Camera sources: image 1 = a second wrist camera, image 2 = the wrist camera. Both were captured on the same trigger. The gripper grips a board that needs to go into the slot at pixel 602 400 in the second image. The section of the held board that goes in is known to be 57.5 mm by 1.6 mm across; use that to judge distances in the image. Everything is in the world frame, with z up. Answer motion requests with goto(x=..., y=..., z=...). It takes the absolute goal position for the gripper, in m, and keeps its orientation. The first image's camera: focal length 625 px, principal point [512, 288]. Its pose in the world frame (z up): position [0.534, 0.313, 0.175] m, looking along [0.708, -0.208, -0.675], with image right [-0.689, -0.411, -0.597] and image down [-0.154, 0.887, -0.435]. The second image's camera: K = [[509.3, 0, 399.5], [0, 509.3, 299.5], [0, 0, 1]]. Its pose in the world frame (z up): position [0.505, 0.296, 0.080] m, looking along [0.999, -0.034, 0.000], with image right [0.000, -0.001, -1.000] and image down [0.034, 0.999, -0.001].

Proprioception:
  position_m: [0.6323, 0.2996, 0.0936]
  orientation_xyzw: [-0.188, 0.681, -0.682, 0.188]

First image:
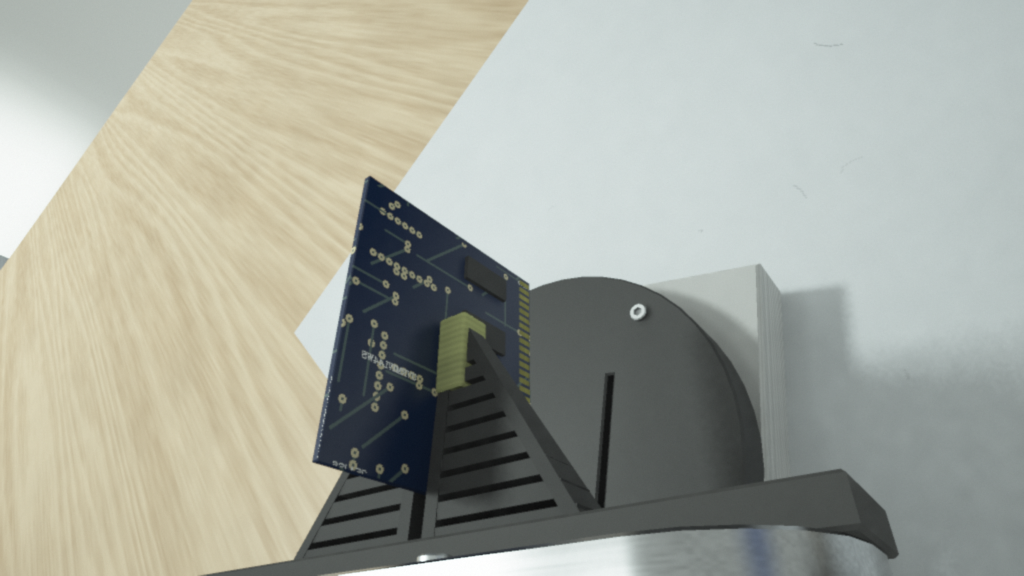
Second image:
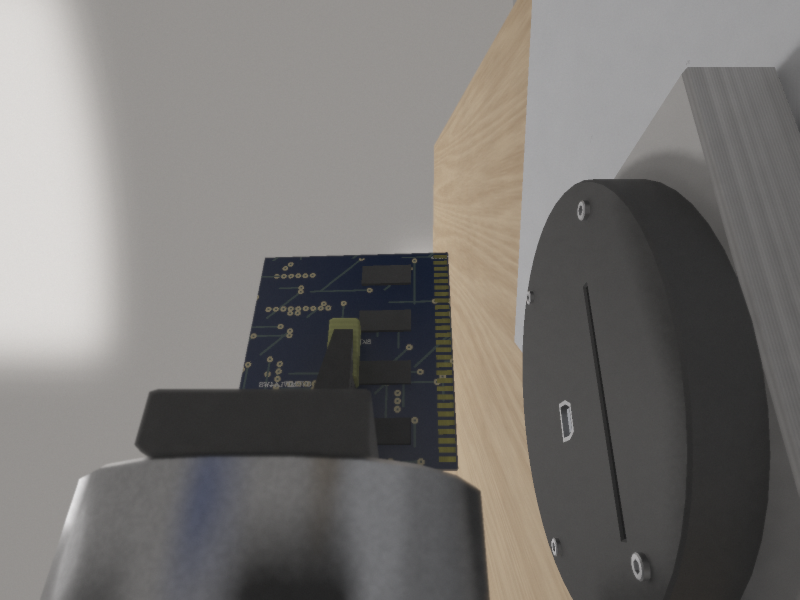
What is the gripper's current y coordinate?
0.2996 m
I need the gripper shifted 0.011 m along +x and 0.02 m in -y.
goto(x=0.6433, y=0.2796, z=0.0936)
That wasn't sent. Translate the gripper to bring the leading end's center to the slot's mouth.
goto(x=0.6272, y=0.3113, z=0.0596)
